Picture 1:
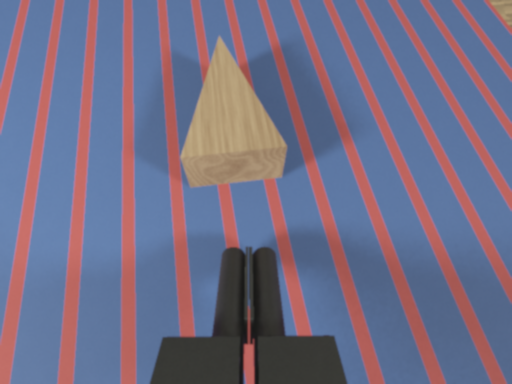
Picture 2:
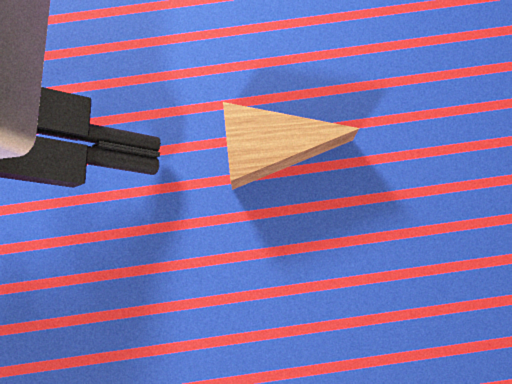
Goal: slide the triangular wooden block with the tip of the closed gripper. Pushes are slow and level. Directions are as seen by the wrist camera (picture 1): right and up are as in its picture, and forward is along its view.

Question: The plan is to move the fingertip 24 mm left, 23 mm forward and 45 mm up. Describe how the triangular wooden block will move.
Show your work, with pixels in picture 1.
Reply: The push goes from (248, 257) to (193, 141).
In picture 1, it goes mostly up.
The center of mass is at (230, 125).
The push's line passes left of the center of mass.
Pushing up, left of the center of mass, turns it clockwise.
Answer: It slides, and turns clockwise by about 25° (seen from above).
